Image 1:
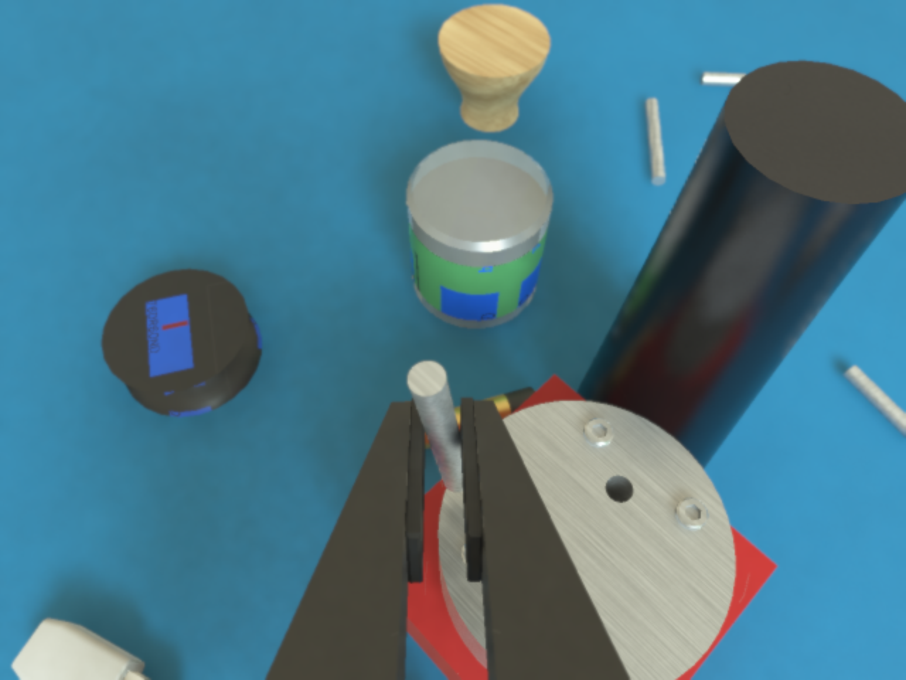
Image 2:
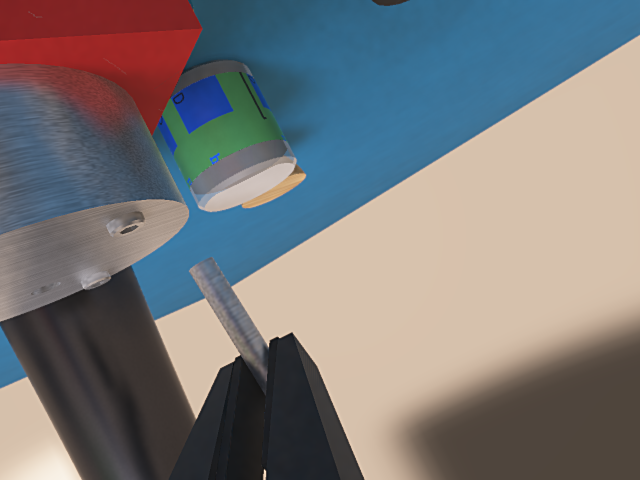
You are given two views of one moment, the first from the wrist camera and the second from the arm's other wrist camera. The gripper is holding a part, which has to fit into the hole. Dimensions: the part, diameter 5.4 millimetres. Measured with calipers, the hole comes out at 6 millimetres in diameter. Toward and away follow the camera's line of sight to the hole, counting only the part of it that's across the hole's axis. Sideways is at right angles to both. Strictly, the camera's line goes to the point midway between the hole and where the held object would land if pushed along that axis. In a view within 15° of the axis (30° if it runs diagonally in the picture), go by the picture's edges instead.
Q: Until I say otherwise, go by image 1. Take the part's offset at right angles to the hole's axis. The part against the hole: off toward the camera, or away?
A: toward the camera
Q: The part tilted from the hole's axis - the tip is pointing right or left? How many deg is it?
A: Right, 5 degrees
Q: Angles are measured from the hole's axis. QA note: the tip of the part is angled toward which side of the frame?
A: Right
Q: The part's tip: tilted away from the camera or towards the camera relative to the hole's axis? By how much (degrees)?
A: Away, 3 degrees
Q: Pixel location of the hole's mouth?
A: [619, 488]
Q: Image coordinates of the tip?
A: [457, 478]
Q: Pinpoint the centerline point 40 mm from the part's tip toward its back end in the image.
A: [431, 395]
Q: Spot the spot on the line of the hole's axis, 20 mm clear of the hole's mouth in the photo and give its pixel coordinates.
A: [642, 455]
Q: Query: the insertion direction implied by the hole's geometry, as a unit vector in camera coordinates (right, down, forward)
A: [-0.01, 0.50, 0.87]
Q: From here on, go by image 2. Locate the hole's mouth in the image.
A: [46, 288]
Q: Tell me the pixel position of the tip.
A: [201, 264]
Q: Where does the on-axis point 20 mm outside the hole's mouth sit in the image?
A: [85, 371]
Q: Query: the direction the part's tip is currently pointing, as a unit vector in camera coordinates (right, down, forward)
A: [-0.55, -0.83, 0.11]
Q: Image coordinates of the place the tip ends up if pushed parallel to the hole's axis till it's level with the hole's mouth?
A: [175, 212]
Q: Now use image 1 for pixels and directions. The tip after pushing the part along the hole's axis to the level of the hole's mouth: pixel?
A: [456, 497]
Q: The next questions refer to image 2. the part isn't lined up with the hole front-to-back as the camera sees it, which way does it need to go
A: back, away from the camera
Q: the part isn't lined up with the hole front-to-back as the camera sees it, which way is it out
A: forward, toward the camera
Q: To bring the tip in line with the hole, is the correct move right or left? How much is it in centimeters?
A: Left, 2.9 cm
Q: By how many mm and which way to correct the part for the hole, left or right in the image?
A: 29 mm left
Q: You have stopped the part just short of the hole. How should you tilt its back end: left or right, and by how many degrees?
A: Left, 5°
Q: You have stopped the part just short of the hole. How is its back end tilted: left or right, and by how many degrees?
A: Right, 5°
